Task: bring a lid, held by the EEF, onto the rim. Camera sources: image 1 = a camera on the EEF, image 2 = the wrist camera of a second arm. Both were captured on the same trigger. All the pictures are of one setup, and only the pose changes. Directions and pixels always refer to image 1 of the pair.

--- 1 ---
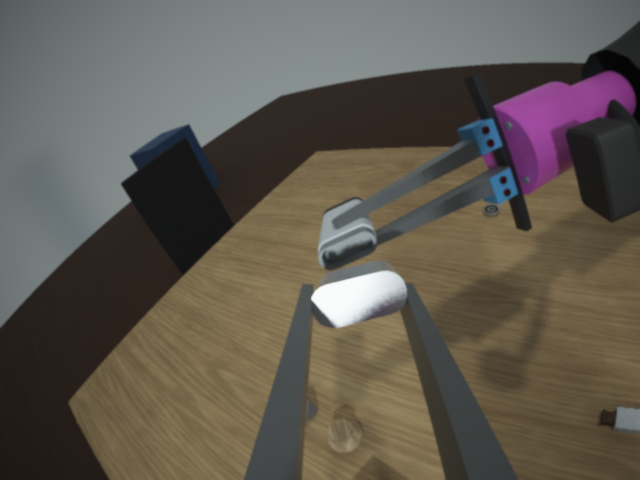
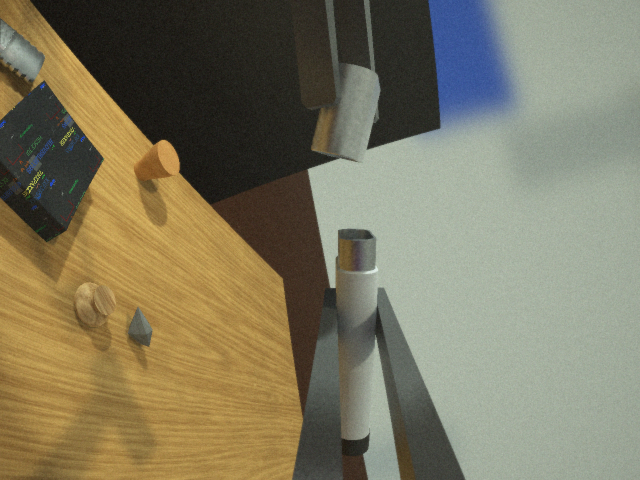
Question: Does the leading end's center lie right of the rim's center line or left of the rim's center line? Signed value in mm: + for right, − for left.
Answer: 3

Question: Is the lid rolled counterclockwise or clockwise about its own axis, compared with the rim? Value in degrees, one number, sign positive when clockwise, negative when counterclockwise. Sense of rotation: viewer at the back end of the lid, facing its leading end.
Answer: 11

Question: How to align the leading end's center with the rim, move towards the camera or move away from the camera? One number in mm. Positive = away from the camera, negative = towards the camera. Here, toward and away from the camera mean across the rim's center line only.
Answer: -5

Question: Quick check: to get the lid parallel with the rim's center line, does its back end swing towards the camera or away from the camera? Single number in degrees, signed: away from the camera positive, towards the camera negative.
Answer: 13

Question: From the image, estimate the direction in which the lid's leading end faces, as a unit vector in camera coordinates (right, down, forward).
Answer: [0.07, -0.10, 0.99]

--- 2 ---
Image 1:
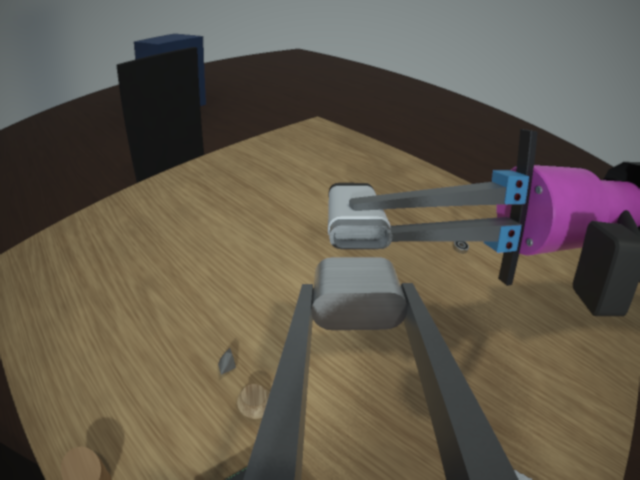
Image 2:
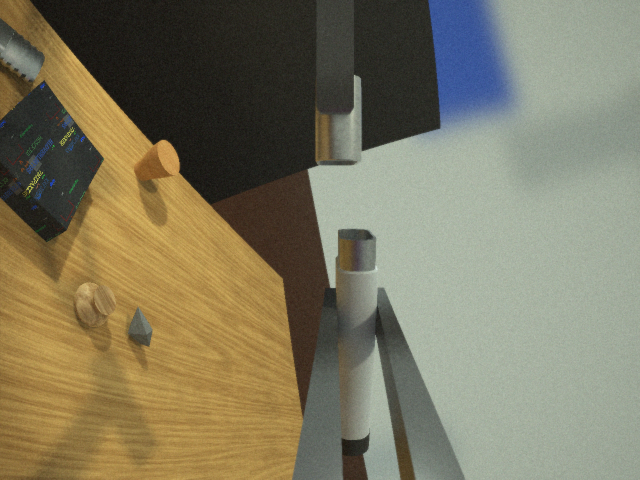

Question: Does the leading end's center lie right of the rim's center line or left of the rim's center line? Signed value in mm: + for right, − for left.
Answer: -5

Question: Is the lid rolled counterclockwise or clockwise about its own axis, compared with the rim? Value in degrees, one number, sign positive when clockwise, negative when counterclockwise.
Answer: 0

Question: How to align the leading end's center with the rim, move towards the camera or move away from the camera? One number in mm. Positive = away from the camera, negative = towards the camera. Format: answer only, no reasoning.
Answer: -5

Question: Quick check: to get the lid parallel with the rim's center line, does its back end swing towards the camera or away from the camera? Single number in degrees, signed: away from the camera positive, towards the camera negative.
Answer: 0

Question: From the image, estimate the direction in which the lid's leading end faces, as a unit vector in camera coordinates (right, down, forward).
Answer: [0.01, -0.40, 0.92]

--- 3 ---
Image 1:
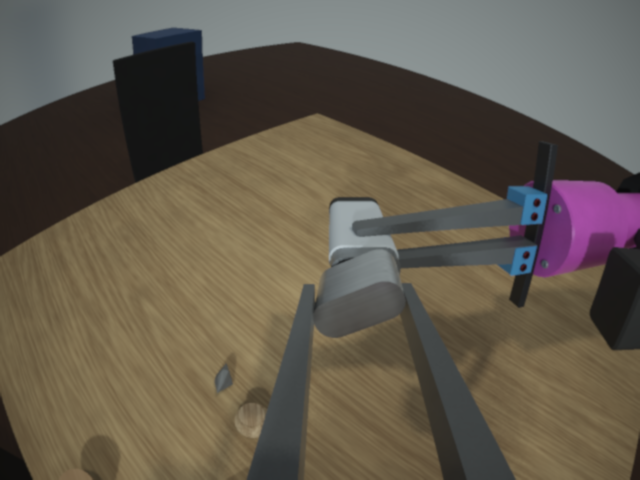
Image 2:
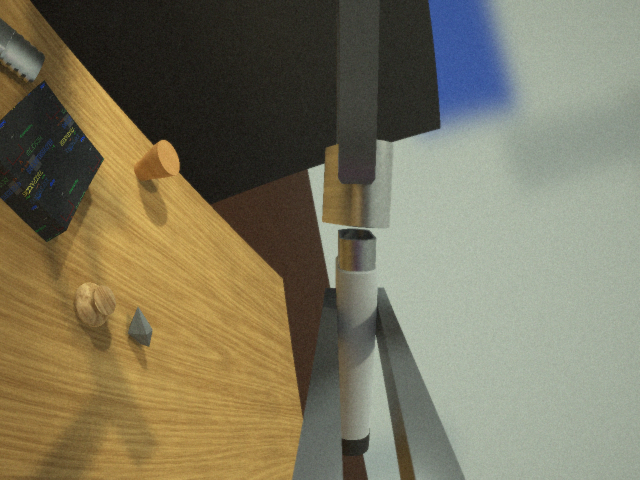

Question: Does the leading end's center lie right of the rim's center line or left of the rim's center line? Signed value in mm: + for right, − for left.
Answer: -4

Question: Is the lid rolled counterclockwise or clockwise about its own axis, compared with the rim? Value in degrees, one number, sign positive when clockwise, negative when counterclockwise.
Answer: -25

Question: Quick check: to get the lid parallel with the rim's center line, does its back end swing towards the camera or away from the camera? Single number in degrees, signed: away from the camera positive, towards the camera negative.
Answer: 3

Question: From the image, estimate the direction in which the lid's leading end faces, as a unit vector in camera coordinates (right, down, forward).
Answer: [0.06, -0.37, 0.93]

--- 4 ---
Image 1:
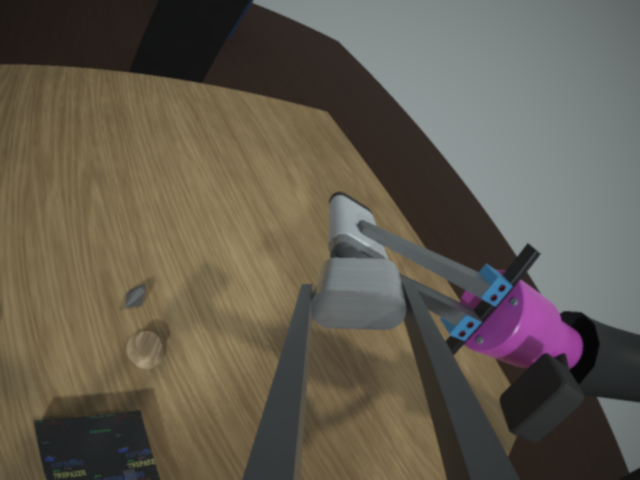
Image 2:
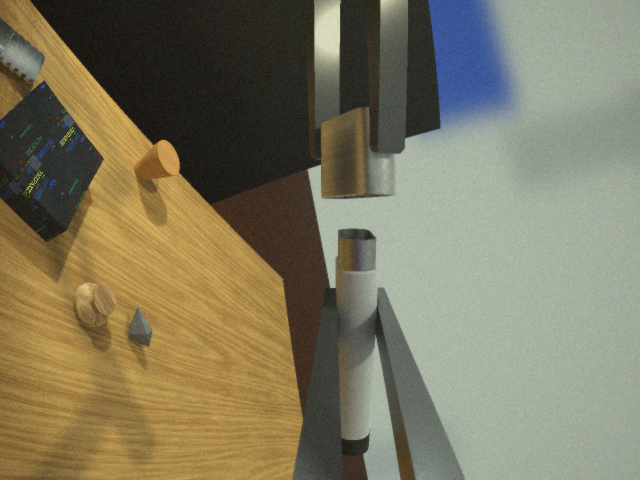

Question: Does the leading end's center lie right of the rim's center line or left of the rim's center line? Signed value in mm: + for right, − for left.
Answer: -1

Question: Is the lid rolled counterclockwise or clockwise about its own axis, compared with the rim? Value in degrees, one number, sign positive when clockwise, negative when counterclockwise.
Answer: -32

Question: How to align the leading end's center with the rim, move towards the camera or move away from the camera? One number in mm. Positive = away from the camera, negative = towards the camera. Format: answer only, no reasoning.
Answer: 2

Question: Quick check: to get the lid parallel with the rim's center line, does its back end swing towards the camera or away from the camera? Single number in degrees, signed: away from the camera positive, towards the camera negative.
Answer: 3

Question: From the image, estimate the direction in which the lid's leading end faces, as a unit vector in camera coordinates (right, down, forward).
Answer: [0.09, -0.36, 0.93]

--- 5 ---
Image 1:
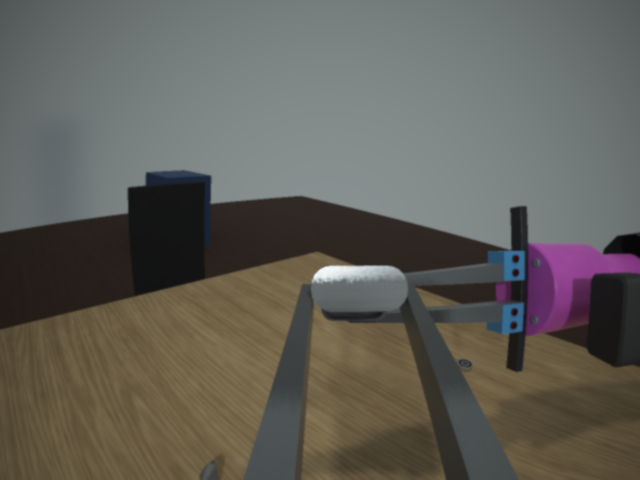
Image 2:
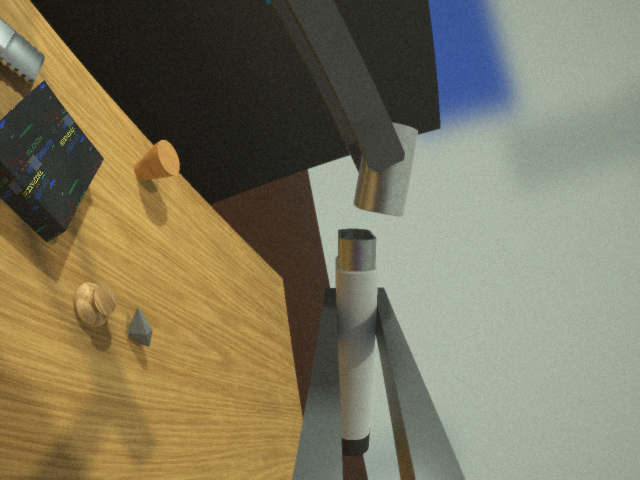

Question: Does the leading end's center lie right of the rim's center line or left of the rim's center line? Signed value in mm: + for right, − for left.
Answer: -1

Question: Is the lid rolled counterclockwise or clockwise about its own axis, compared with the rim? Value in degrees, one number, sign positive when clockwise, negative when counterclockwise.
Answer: 0

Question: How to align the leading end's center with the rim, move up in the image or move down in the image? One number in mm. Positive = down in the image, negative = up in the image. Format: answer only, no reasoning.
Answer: 7

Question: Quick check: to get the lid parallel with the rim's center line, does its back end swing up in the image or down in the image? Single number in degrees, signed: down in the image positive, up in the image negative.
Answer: 10

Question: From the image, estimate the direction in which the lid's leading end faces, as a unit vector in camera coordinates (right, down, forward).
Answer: [0.01, 0.18, 0.98]

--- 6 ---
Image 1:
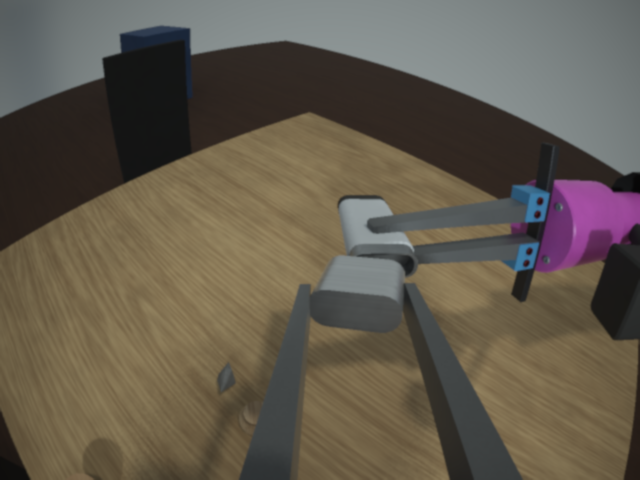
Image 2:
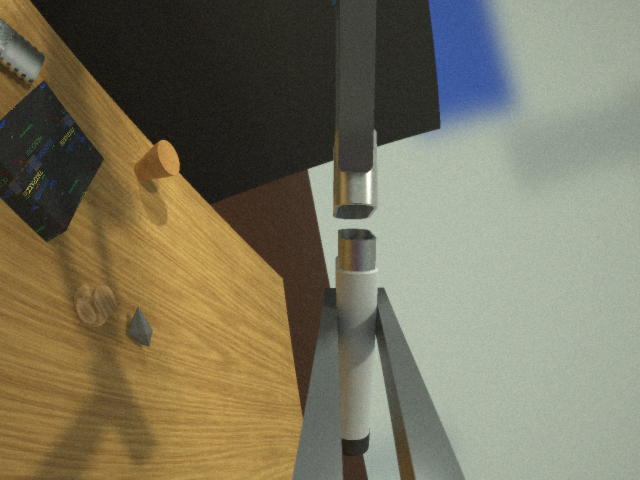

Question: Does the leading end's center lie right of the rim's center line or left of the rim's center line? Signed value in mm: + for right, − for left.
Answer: -9

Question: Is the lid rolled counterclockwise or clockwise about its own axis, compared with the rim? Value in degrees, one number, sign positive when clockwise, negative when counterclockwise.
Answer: -1

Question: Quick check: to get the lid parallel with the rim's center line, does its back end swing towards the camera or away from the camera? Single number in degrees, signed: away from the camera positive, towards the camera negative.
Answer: 6

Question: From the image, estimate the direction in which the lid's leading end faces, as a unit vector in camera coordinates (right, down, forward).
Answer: [0.22, -0.39, 0.89]
